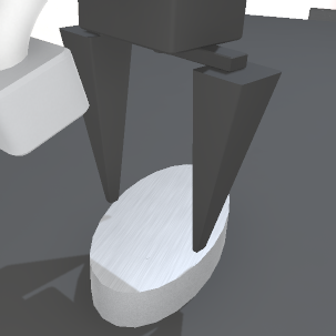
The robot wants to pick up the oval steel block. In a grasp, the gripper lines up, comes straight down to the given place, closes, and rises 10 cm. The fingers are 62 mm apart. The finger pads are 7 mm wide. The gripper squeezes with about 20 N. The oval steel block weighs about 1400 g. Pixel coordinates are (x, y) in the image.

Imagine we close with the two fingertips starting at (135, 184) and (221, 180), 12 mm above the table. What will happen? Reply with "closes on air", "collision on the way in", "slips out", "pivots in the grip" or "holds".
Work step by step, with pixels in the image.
Way in: clear.
The fingers overlap it by 10 mm from their tips.
They meet a corner or a slope.
That's too steep for friction to hold.
Answer: slips out
